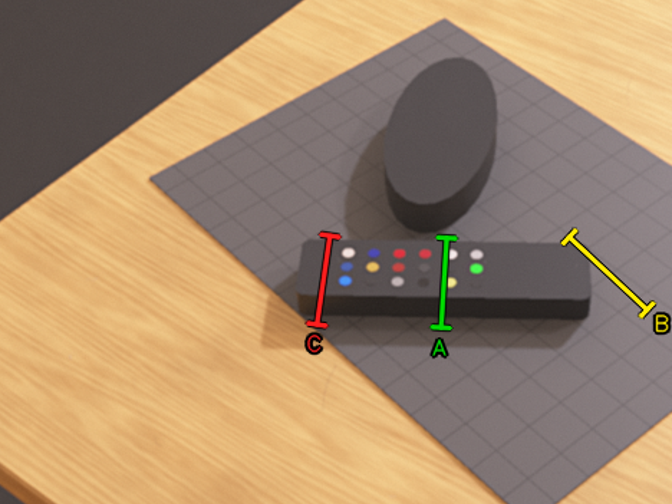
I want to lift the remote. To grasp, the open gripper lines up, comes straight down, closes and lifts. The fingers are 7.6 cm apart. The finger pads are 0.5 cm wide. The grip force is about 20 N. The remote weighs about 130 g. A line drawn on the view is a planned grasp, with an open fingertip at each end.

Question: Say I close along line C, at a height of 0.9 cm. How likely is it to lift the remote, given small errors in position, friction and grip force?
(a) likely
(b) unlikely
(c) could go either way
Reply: a
